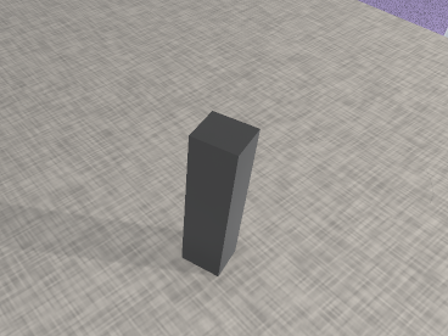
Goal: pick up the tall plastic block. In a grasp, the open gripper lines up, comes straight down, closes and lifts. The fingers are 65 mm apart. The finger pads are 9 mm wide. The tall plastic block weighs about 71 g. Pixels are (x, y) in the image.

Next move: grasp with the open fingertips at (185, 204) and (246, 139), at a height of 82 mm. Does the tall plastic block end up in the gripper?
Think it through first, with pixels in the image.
Way in: clear.
The fingers overlap it by 28 mm from their tips.
Width at the pads: 25 mm
Once gripped, the pads press on it head-on.
Weight: about 71 g
Center of mass: (215, 202), 1 mm horizontally from the middle of where it's gripped
The pads can hold that.
Answer: Yes.
